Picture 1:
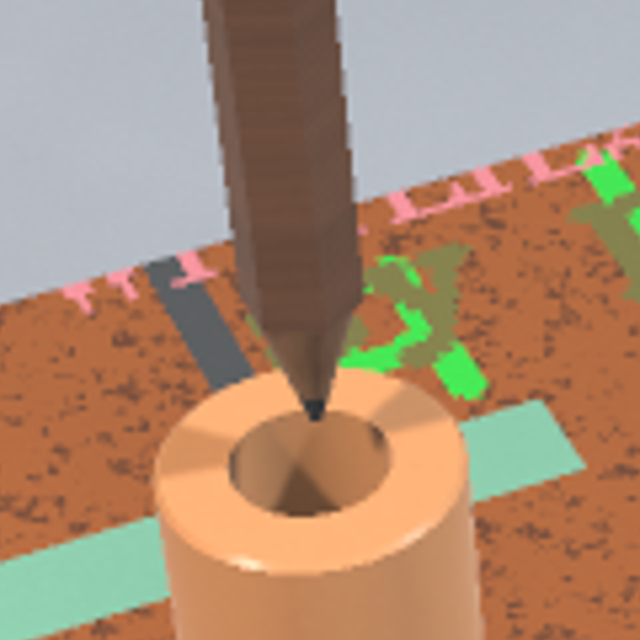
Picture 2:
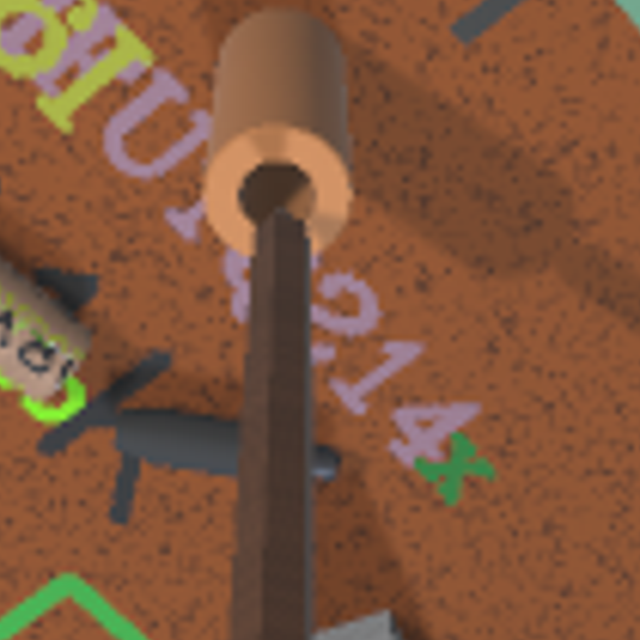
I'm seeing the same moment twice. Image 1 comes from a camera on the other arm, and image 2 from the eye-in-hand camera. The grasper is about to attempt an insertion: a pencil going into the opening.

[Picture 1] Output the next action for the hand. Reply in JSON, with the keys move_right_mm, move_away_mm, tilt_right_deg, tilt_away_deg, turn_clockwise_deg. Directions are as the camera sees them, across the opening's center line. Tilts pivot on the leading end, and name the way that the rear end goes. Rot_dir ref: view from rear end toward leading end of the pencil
{"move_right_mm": -0.7, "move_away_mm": -0.5, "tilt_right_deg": 0, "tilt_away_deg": 0, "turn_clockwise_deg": 0}
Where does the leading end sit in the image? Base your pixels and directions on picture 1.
(316, 418)
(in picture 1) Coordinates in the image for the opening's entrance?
(310, 462)
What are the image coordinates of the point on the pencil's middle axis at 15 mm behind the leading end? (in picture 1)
(292, 214)
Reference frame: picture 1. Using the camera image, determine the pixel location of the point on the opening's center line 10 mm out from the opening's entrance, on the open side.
(294, 330)
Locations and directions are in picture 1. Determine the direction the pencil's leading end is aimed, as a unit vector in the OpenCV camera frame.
[0.04, 0.73, 0.69]
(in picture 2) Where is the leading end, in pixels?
(283, 208)
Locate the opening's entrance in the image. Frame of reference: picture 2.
(277, 196)
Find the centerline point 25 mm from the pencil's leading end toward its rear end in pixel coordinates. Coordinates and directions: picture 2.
(280, 300)
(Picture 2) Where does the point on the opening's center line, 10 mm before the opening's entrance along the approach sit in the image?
(276, 230)
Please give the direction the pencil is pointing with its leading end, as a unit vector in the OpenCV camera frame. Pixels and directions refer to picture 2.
[0.02, -0.45, 0.89]
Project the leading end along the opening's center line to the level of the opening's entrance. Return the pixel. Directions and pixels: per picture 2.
(283, 199)
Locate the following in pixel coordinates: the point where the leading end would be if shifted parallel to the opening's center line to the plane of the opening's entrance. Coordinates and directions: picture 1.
(320, 455)
